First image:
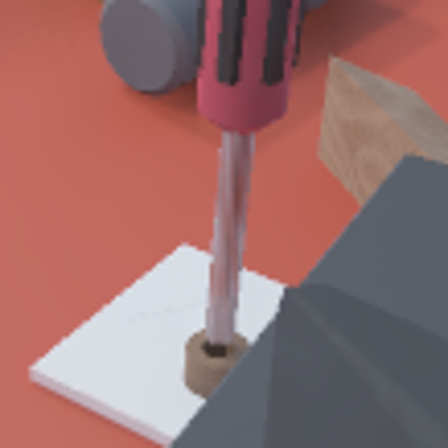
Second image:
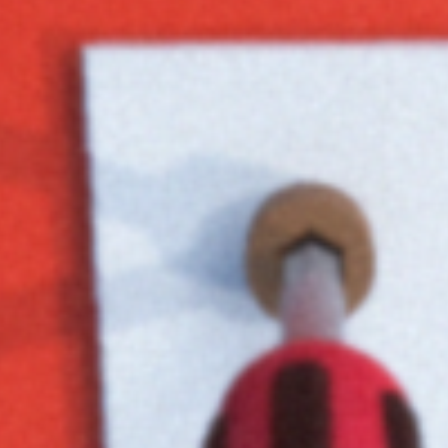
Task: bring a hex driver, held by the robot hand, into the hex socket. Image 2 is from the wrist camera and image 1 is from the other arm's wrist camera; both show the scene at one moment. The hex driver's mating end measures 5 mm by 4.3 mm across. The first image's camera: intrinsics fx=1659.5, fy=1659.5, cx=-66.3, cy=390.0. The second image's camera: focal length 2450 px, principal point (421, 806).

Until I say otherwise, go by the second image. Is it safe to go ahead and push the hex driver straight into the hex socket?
Yes. It's lined up and straight, so guide it straight in.
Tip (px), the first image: (219, 337)
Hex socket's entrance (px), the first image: (218, 347)
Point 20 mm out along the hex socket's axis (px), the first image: (228, 249)
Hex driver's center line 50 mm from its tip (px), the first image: (245, 68)
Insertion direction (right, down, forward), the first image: [0.03, 0.77, 0.64]
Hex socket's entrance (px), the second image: (310, 266)
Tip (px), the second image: (311, 273)
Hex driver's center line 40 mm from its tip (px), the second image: (315, 421)
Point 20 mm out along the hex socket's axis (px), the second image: (311, 330)
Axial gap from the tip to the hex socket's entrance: 2.1 mm
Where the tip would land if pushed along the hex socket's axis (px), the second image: (311, 267)
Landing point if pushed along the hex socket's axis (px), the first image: (218, 347)
